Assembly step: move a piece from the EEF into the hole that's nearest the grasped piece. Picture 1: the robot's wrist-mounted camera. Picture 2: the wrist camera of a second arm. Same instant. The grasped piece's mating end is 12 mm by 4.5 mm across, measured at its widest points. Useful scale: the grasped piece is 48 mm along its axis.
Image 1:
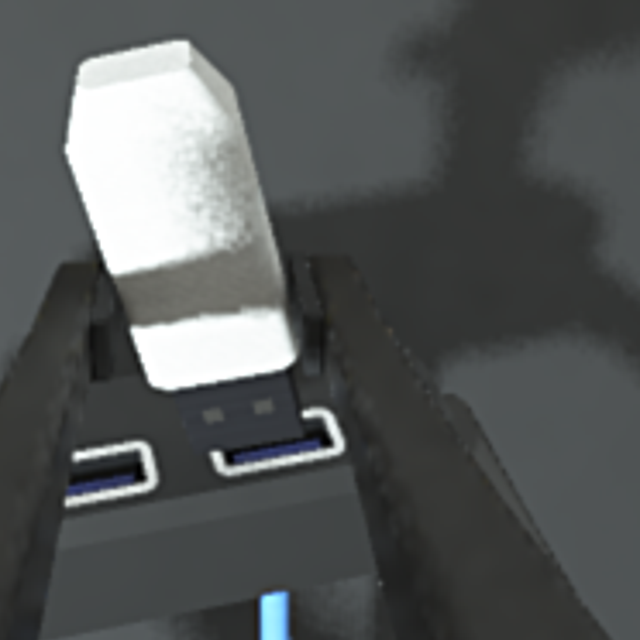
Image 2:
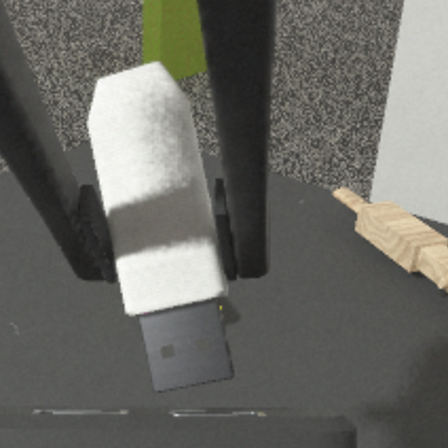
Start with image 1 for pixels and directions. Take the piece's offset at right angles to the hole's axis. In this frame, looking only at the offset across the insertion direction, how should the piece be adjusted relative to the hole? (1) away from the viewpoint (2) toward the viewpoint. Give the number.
1

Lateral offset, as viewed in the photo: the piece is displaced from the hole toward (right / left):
Left

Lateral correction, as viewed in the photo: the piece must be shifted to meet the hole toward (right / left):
Right

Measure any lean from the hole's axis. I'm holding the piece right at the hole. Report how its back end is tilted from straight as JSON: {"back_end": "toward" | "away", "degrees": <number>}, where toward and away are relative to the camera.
{"back_end": "toward", "degrees": 2.7}

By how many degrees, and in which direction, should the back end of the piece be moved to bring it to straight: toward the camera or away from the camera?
2.7°, away from the camera

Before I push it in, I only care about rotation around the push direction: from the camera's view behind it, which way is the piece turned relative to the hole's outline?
Clockwise

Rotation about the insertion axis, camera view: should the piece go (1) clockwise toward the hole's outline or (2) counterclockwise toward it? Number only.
2

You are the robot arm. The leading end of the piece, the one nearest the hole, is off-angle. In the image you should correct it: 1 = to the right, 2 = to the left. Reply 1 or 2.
2
